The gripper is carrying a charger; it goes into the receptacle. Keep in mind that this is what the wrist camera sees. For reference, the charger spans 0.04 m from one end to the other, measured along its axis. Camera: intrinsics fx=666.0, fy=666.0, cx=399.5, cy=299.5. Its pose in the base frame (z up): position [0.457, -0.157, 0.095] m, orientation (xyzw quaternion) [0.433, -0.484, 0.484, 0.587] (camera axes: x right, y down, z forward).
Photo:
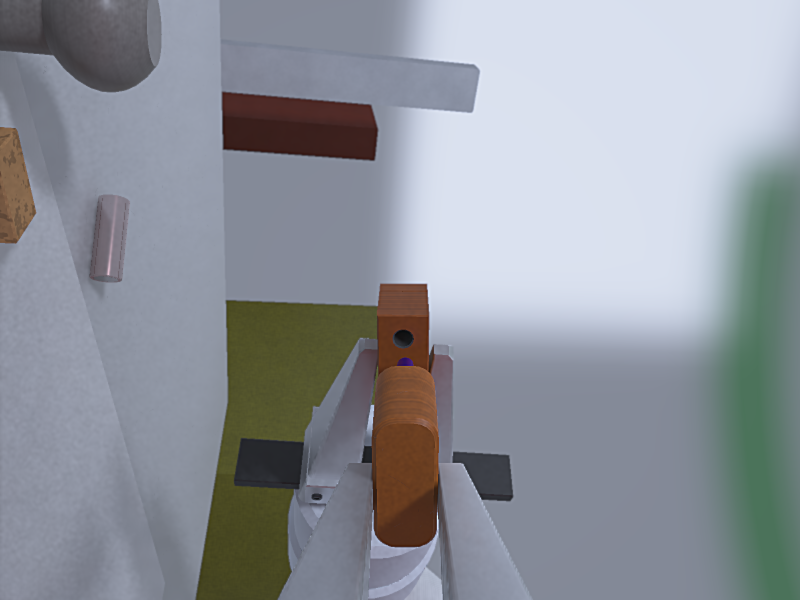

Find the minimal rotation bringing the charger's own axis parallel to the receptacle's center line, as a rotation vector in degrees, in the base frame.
[0, 0, 0]

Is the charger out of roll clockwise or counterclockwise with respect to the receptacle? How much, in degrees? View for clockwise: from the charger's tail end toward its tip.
0.0 deg

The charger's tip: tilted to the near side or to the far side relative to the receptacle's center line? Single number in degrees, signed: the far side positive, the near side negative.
0.1

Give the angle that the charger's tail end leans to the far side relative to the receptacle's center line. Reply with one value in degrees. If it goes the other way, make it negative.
-0.1

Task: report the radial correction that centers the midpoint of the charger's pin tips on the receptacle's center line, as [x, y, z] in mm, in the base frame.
[4.7, 1.1, -1.1]

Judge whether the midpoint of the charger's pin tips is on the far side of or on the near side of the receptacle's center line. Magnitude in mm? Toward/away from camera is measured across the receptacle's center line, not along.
Far side, 5.0 mm

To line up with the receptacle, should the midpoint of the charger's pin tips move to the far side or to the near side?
Near side

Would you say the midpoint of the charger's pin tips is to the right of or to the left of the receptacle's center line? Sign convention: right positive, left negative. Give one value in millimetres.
0.7

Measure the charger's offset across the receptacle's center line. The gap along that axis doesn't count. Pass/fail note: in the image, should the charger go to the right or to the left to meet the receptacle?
To the left

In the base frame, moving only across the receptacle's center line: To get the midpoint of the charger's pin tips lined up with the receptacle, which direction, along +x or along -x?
+x

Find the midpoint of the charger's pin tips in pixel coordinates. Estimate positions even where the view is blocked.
(405, 393)

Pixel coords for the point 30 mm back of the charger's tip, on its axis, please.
(405, 460)

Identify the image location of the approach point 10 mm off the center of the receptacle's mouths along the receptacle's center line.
(402, 387)

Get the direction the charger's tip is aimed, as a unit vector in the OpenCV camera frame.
[0.01, -0.40, 0.92]

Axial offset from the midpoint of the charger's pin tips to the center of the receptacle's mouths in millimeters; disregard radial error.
5.1 mm

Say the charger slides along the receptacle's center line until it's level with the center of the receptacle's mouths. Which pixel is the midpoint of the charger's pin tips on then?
(405, 384)

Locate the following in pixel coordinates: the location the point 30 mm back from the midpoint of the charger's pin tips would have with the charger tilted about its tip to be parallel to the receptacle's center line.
(404, 460)

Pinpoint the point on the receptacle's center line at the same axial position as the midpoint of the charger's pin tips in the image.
(403, 378)

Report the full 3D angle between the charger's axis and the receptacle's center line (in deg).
0.3 deg
